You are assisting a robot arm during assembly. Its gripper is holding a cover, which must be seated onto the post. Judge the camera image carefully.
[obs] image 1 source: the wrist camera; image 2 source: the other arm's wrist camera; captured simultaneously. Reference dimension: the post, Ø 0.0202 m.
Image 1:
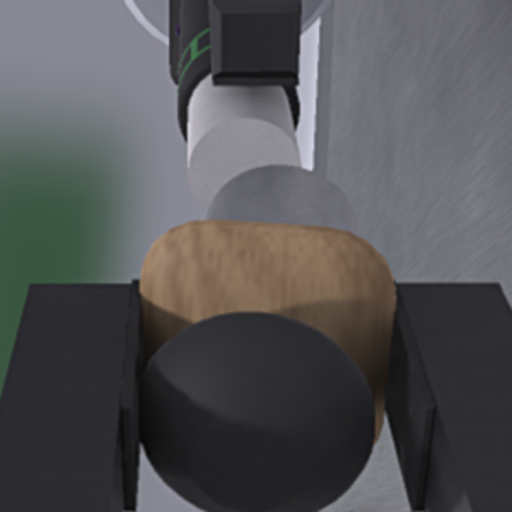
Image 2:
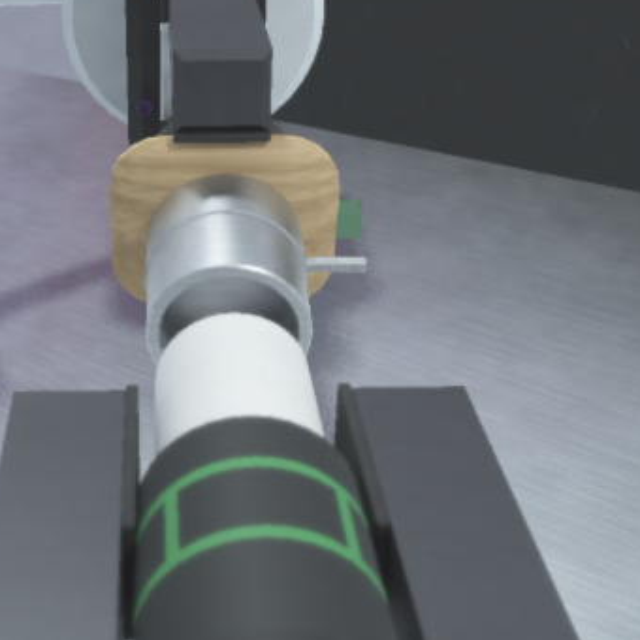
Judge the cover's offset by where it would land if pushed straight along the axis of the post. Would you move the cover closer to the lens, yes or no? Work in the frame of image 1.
Yes
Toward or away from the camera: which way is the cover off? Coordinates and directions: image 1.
Away from the camera
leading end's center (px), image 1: (281, 234)
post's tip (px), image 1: (244, 171)
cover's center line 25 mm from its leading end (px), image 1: (268, 320)
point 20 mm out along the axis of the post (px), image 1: (250, 222)
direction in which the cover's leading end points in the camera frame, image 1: [0.15, -0.47, 0.87]
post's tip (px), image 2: (232, 382)
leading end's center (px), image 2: (228, 335)
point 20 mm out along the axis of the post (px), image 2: (224, 313)
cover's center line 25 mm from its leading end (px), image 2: (224, 247)
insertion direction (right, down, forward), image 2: [0.00, 0.45, -0.89]
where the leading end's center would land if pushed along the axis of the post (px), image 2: (238, 413)
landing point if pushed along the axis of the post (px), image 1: (272, 175)
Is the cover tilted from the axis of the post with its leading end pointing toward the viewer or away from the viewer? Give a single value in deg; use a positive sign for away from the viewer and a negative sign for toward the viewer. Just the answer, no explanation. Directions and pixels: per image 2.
8
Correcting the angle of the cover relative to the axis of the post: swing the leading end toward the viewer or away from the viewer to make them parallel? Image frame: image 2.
toward
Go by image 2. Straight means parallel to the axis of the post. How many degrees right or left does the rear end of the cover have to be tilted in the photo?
2° left.
